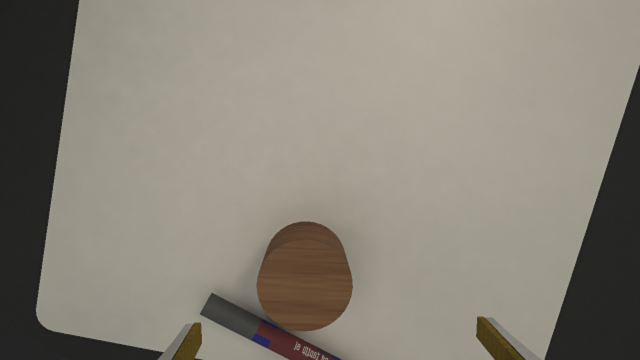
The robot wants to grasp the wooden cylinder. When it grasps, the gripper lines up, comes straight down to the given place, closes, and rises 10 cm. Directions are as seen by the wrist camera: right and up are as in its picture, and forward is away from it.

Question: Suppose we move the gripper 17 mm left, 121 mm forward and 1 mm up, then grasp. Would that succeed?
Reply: Yes

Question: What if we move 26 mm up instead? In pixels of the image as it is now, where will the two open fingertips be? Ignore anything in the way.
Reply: (202, 254) and (476, 249)
